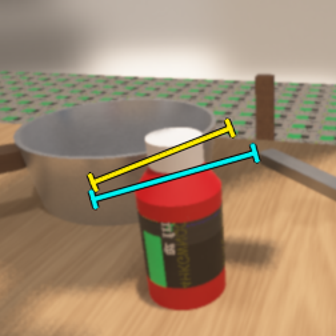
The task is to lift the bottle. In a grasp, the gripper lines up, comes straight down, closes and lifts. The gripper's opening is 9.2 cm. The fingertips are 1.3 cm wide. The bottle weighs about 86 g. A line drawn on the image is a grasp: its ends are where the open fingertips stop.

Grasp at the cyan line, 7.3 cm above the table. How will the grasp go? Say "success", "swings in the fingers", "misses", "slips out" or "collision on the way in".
success
